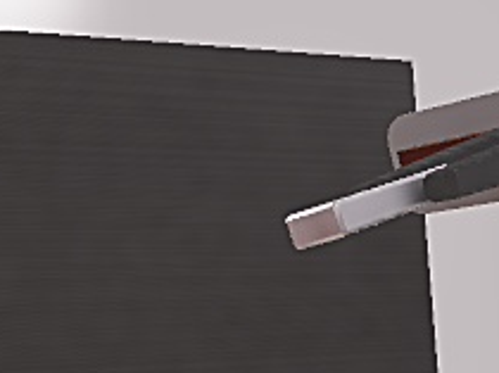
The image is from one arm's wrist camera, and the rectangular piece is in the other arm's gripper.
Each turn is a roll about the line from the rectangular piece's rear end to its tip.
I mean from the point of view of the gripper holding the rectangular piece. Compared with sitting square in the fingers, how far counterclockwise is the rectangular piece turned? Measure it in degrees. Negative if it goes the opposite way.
-6
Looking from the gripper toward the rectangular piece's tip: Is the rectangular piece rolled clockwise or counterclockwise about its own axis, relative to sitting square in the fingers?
Clockwise
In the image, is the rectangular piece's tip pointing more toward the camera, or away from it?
Toward
